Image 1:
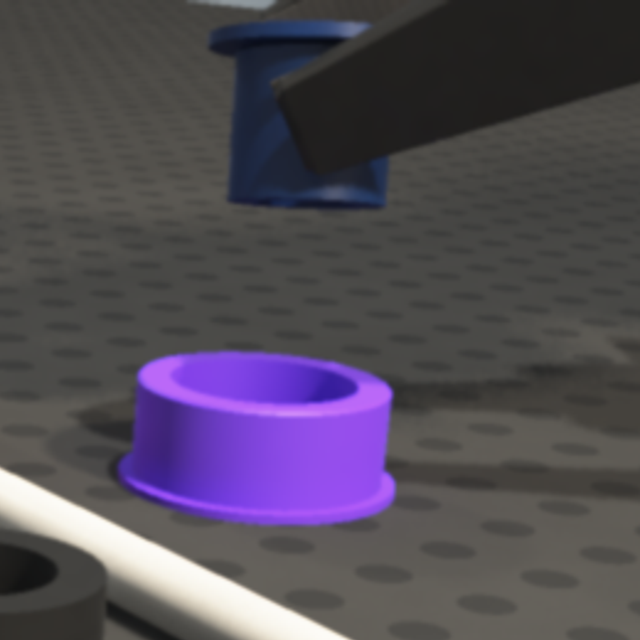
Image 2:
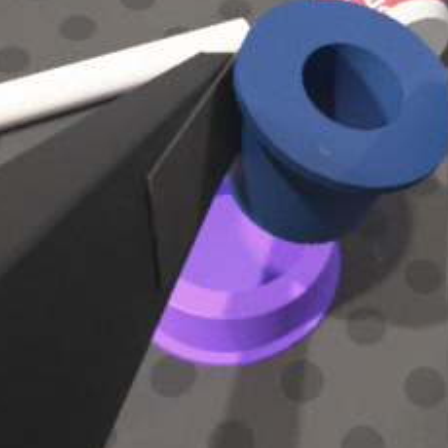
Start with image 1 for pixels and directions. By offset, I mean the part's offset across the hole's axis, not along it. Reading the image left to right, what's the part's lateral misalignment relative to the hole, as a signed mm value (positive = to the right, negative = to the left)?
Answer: +3.8 mm
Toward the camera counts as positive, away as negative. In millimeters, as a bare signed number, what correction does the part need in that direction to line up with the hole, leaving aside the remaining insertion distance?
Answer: 11.7
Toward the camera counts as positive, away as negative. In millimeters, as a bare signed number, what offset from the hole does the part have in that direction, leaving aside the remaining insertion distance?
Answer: -11.7
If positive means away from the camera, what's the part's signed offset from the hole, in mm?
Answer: +11.7 mm
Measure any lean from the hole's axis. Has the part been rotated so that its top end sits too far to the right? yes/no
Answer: no
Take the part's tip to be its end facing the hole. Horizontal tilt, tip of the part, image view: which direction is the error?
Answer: Right
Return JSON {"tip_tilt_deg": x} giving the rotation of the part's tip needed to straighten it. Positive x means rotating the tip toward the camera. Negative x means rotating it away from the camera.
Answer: {"tip_tilt_deg": -12.9}
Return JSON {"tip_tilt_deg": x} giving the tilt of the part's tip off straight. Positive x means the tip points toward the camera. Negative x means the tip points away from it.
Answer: {"tip_tilt_deg": 12.9}
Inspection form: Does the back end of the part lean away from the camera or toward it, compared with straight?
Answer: The back end leans 12.9° away from the camera.
